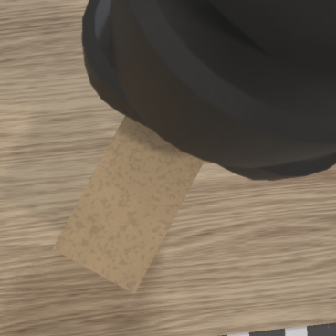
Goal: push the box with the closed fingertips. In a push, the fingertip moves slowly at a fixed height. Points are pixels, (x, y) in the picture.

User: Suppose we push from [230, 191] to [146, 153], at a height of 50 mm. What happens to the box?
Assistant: It slides, and turns counterclockwise by about 40° (seen from above).
